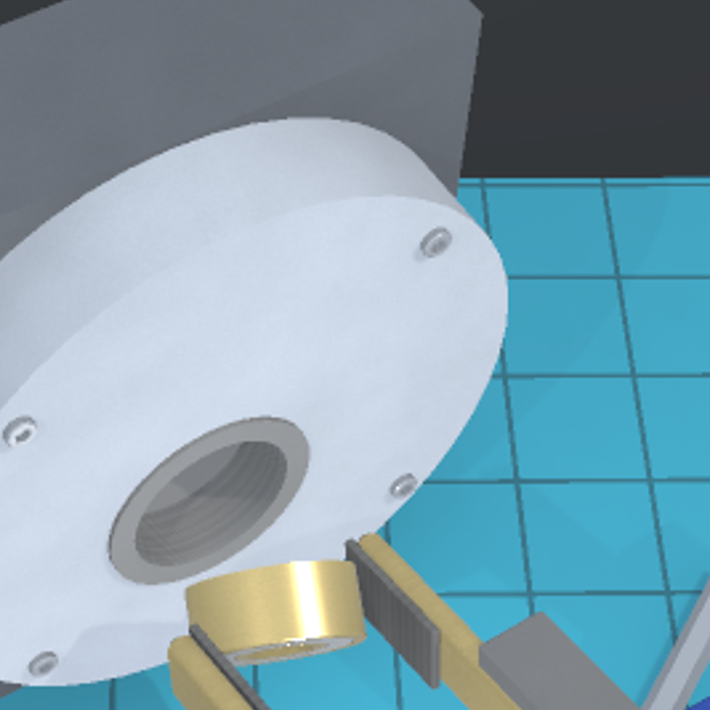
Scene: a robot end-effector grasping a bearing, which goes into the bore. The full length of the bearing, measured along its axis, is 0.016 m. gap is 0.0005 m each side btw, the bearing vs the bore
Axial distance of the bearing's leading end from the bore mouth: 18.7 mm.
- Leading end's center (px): [269, 578]
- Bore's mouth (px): [211, 504]
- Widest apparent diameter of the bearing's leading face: 172 px
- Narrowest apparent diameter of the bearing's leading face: 24 px
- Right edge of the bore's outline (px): [283, 452]
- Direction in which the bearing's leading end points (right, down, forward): [-0.15, -0.97, 0.18]
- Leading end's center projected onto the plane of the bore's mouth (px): [225, 517]
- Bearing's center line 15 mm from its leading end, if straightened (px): [306, 629]
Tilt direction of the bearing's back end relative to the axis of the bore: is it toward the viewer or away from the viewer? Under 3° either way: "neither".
Away
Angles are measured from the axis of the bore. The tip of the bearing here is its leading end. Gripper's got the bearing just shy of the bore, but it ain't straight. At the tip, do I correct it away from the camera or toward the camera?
Away
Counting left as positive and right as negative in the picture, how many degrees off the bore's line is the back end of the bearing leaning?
27°
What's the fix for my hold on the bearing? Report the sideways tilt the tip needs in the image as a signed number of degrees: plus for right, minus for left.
-27°
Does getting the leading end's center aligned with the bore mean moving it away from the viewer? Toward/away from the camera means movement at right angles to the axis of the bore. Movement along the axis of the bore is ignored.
No
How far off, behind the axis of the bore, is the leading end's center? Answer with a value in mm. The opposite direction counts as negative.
8.5
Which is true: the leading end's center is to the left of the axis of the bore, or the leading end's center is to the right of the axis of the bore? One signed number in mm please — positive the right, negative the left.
0.8
